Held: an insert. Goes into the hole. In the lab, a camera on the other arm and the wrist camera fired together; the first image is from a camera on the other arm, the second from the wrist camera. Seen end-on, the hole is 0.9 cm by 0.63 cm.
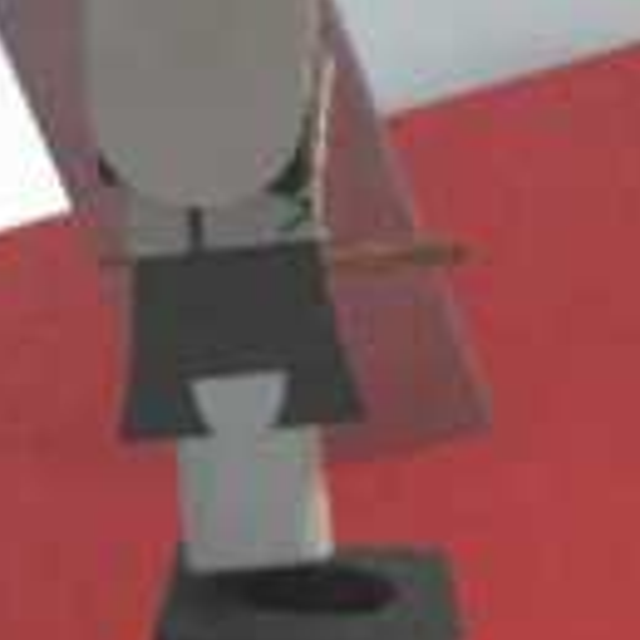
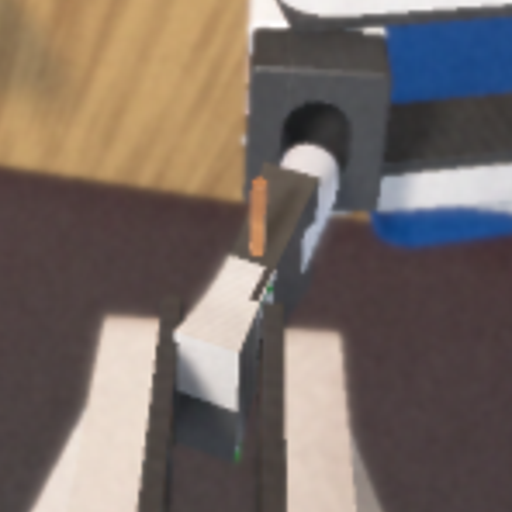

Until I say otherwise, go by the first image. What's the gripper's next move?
Swing the insert's tail end 8 deg right and 19 deg to the near side, pivoting on its tip. Shift the insert 2.8 mm right. Then slide it straight in.
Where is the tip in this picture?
(260, 562)
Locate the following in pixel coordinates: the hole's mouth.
(310, 587)
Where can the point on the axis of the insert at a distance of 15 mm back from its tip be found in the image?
(232, 287)
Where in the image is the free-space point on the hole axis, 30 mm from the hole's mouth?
(328, 37)
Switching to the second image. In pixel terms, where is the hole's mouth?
(315, 143)
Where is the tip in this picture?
(311, 175)
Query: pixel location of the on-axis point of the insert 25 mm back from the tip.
(216, 378)
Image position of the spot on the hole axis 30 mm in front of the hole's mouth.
(328, 373)
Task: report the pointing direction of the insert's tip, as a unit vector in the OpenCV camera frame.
[0.40, -0.51, 0.76]
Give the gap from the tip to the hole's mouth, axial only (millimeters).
1.2 mm
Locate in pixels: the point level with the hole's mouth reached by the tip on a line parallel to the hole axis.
(311, 167)
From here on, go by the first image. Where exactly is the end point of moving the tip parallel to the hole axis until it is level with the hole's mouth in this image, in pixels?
(259, 583)
